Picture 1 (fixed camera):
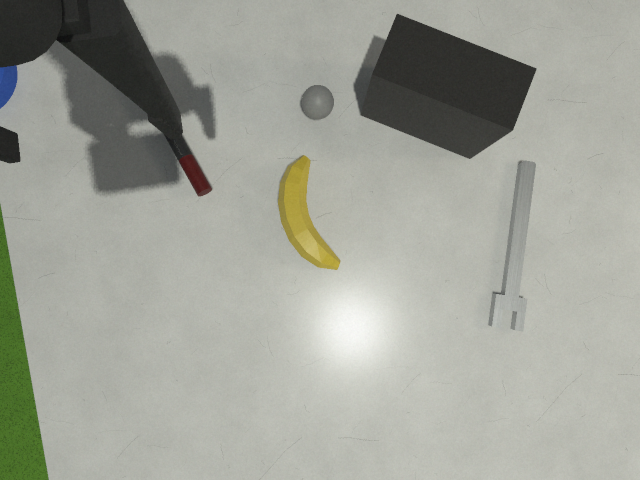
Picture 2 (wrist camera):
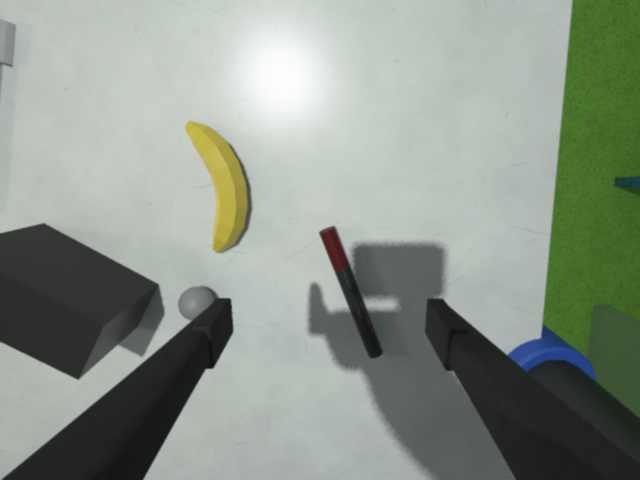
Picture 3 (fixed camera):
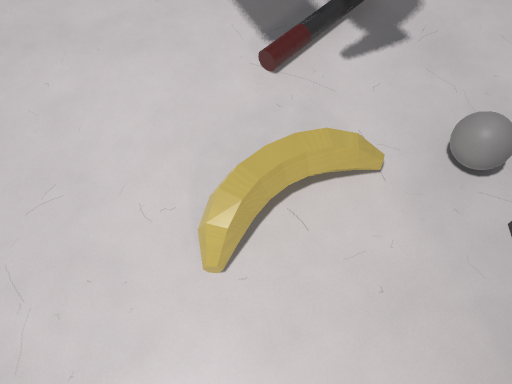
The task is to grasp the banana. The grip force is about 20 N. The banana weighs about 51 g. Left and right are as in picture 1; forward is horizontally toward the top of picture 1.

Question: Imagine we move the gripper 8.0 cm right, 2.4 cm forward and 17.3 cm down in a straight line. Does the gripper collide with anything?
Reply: No.
